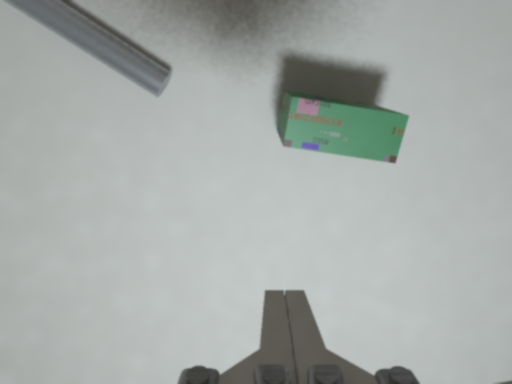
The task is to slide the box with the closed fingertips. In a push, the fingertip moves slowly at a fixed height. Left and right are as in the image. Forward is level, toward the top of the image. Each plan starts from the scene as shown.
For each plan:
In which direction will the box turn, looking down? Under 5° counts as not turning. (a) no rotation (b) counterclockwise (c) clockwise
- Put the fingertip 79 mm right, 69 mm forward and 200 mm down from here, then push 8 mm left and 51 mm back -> c
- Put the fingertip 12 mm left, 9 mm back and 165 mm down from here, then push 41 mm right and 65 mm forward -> c
